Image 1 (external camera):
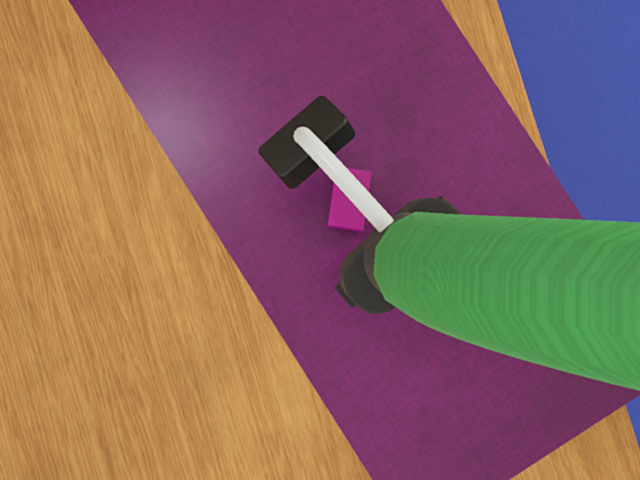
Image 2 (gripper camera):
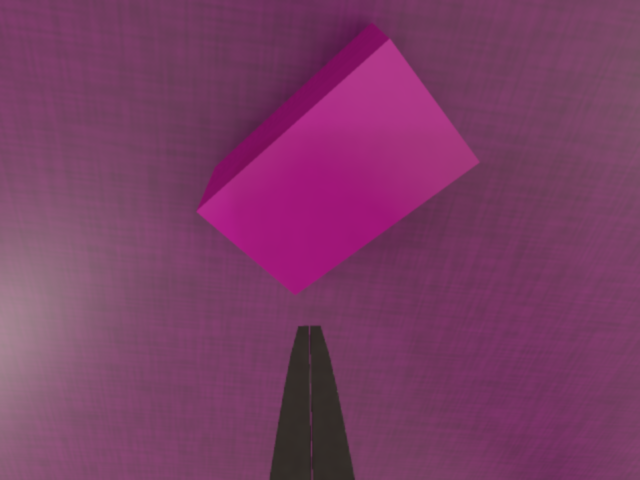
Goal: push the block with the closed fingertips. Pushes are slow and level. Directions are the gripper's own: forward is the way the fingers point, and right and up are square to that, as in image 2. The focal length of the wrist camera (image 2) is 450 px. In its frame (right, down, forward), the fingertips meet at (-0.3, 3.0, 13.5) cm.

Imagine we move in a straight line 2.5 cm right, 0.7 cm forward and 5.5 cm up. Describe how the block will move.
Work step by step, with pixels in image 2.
The push goes from (309, 340) to (411, 166).
In image 2, it goes mostly up.
The center of mass is at (331, 164). Projected to the push's height, it's at (333, 175).
The push's line passes right of the center of mass.
Pushing up, right of the center of mass, turns it counterclockwise.
Answer: It slides, and turns counterclockwise by about 15° (seen from above).
